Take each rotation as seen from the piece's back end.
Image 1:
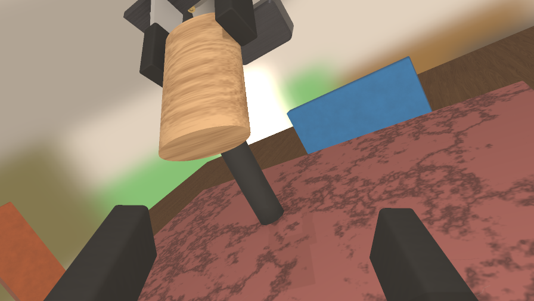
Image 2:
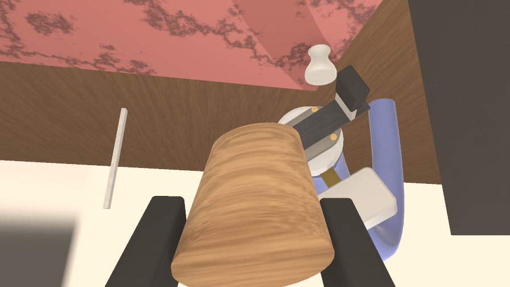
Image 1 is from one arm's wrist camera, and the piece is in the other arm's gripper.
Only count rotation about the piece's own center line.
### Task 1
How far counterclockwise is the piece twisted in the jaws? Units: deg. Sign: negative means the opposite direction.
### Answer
12.8
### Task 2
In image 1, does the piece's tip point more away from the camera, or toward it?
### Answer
Toward
